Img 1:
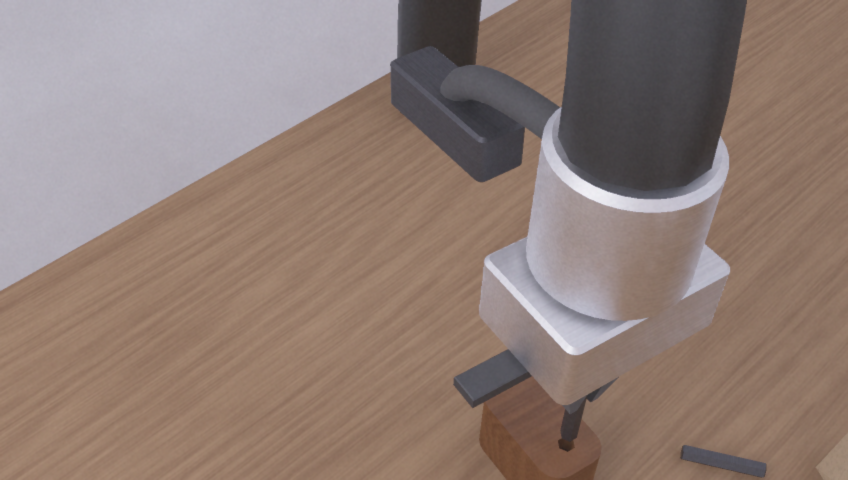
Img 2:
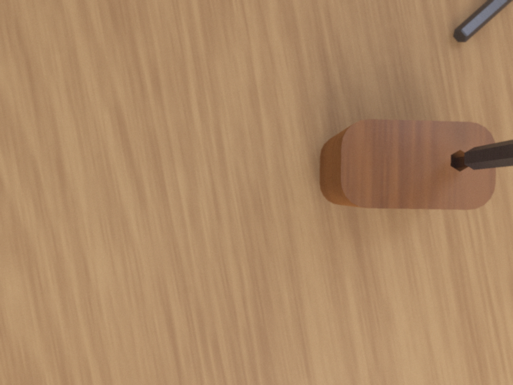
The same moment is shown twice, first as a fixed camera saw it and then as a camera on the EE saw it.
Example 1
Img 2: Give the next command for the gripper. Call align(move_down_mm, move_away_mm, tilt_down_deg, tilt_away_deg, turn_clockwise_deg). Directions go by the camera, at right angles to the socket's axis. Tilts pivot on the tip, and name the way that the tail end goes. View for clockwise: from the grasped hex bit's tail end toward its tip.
align(0.0, 0.0, 0, 0, 0)
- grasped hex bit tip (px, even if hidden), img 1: x=568, y=434
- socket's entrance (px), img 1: x=566, y=444
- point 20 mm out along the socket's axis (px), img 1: x=571, y=420
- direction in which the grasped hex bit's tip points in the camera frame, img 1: [-0.03, 0.70, 0.72]
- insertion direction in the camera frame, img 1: [-0.03, 0.70, 0.72]
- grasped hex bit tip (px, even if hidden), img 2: x=473, y=158
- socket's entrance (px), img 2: x=460, y=160
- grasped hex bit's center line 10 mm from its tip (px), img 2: x=492, y=155
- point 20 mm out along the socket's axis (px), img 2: x=496, y=155
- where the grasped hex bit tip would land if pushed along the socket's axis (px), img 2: x=459, y=160
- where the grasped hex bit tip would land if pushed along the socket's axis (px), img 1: x=566, y=444
